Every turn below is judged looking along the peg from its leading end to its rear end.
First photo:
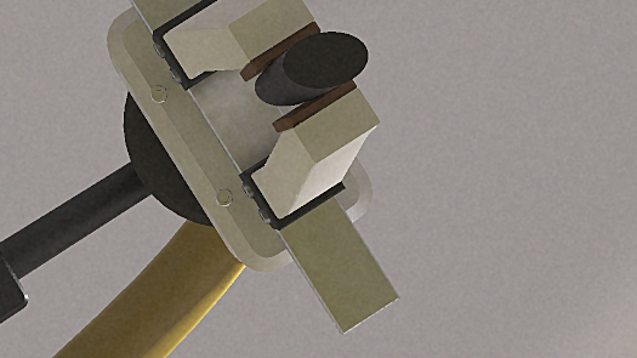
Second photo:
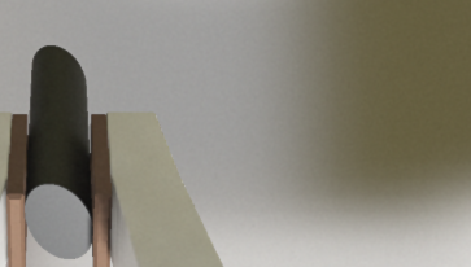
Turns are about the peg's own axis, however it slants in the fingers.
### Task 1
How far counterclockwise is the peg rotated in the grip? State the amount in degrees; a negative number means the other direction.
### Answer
-22
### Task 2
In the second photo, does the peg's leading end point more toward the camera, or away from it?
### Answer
away
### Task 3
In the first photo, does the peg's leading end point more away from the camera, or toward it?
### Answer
toward
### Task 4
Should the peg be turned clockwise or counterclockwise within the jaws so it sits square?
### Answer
counterclockwise
